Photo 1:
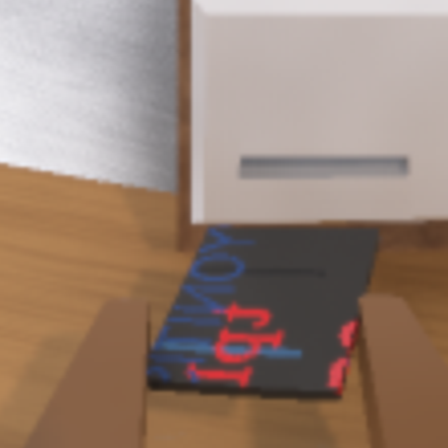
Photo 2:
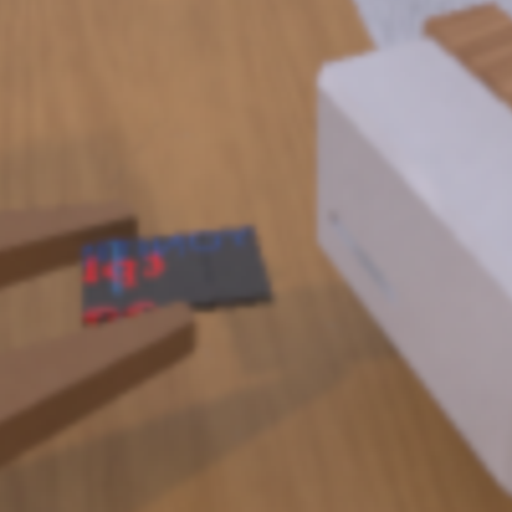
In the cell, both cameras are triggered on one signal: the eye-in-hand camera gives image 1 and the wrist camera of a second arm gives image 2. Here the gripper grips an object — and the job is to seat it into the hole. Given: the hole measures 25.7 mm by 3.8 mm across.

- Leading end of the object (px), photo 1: [293, 233]
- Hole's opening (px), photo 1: [324, 167]
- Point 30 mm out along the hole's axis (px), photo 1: [345, 297]
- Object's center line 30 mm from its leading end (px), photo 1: [241, 380]
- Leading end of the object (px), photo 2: [263, 262]
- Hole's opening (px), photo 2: [361, 256]
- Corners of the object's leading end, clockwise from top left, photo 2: [254, 225], [273, 293], [273, 303], [255, 235]
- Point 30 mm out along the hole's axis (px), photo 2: [204, 306]
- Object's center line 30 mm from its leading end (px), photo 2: [93, 282]
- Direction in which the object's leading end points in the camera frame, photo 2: [0.99, -0.12, 0.11]
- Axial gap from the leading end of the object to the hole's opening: 16 mm
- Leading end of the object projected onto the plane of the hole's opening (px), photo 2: [346, 236]
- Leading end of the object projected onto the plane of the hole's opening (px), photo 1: [286, 167]
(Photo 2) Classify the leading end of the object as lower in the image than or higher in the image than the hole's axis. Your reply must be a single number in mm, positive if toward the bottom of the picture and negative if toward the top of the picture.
-4
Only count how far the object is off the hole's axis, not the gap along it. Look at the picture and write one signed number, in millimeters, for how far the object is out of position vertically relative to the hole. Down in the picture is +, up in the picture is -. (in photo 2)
-4 mm
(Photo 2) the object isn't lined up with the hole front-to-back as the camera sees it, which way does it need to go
forward, toward the camera
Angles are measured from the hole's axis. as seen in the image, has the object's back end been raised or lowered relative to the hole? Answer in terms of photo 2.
it's been raised.
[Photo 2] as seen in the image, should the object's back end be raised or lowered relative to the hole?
it should be lowered.
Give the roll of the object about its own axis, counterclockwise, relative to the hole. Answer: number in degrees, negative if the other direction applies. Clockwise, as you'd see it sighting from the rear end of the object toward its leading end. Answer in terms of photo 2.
10
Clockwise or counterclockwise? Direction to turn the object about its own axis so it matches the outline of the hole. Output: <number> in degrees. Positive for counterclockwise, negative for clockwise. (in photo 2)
-10
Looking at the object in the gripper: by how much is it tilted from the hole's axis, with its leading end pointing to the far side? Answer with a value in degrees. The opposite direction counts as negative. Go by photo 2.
-11
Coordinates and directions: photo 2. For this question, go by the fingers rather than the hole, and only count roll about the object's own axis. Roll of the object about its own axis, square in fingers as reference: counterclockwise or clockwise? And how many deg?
Counterclockwise, 9°
